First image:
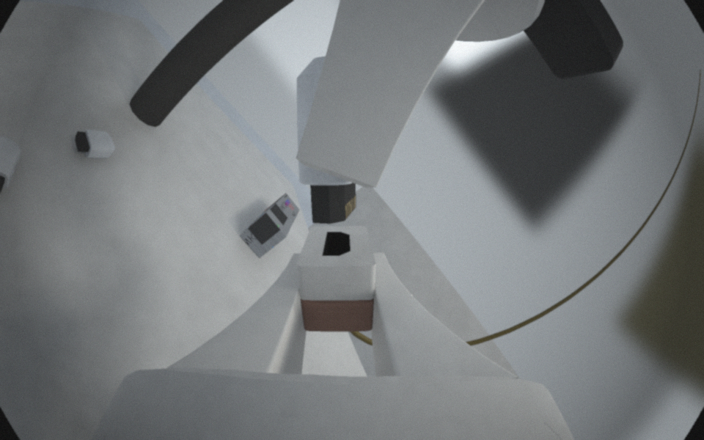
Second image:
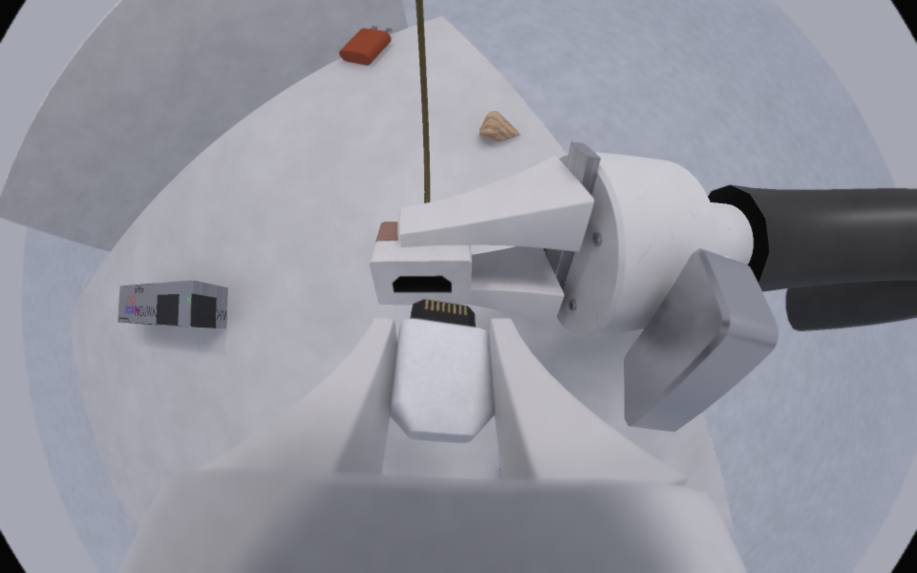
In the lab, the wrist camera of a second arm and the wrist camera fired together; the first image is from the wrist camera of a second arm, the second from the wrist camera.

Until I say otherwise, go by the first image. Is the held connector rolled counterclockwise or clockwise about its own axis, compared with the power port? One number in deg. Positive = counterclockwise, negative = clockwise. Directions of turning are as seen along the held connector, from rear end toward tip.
-13
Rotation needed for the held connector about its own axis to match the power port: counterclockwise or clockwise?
Counterclockwise
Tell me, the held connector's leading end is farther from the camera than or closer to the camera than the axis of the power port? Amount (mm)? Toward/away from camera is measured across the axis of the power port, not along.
7.8 mm closer
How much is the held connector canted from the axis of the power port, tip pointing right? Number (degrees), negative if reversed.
1
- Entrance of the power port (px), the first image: (337,242)
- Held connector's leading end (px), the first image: (337,213)
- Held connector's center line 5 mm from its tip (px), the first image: (337,196)
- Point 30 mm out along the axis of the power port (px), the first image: (336,148)
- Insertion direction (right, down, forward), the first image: [0.00, 0.96, 0.29]
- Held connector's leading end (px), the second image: (443,309)
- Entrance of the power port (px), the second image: (421,284)
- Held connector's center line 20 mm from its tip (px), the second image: (442,364)
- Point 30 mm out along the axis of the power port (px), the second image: (415,359)
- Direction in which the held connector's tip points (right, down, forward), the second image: [-0.01, -0.73, 0.69]
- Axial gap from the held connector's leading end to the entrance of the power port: 11.8 mm
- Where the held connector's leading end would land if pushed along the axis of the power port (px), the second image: (444,283)
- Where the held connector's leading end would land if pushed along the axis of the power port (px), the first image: (338,252)
